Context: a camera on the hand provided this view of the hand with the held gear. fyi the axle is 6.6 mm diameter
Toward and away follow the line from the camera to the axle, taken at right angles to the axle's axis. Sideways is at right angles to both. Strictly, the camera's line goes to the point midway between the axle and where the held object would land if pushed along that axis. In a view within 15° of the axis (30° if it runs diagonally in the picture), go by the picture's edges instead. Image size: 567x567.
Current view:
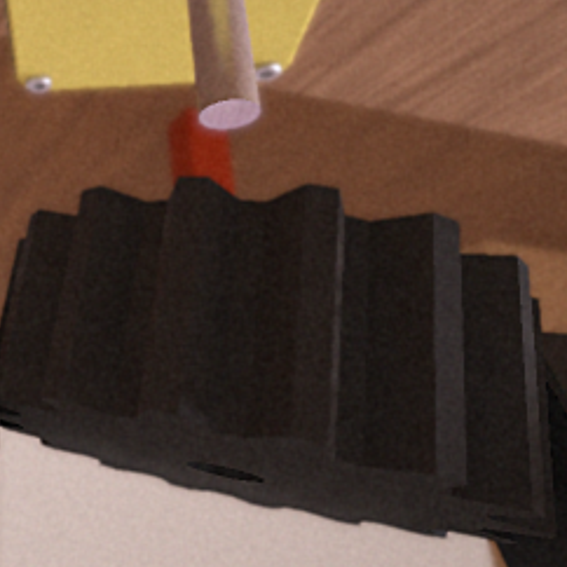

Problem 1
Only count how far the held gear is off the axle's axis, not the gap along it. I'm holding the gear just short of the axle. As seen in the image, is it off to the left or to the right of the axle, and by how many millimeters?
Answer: To the left, 0.8 mm
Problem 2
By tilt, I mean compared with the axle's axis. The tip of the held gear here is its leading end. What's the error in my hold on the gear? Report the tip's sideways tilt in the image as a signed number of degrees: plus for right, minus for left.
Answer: 11°
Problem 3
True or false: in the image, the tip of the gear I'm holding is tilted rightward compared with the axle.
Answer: True
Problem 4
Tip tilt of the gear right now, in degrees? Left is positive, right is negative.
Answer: -11°
